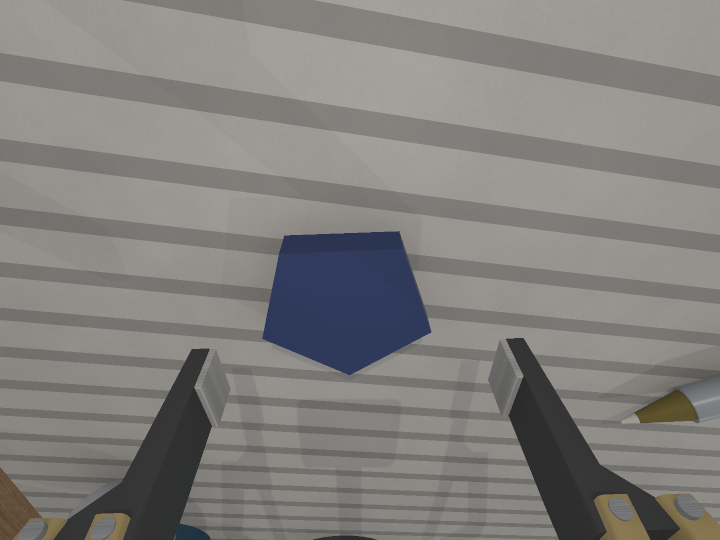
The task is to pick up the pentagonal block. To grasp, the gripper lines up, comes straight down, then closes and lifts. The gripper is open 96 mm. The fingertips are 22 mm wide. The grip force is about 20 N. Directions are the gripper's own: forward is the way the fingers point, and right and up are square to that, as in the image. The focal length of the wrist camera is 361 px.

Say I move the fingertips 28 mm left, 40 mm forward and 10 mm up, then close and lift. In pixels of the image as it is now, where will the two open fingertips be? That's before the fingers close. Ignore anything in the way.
(179, 280) and (402, 273)

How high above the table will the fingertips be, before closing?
-13 mm

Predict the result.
A finger hits the pentagonal block on the way in.

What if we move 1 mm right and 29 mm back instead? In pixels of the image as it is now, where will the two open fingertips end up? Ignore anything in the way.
(200, 448) and (529, 437)

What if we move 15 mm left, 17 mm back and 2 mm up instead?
(158, 410) and (463, 399)
